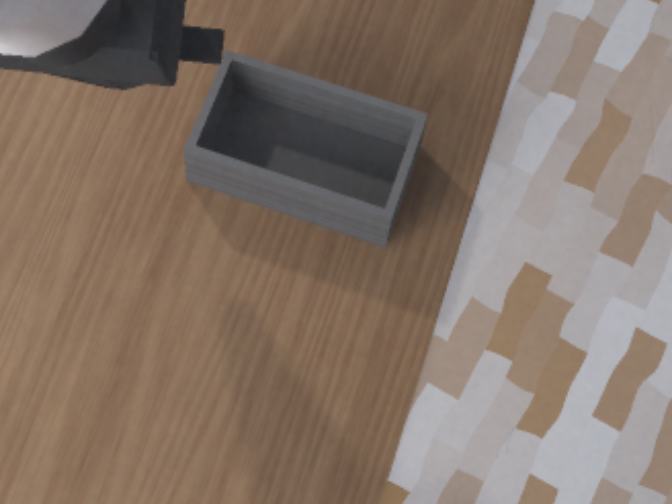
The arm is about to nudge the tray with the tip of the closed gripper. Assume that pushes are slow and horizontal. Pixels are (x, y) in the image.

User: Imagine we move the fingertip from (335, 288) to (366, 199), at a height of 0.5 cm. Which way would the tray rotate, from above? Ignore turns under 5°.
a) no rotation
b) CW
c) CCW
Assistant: c
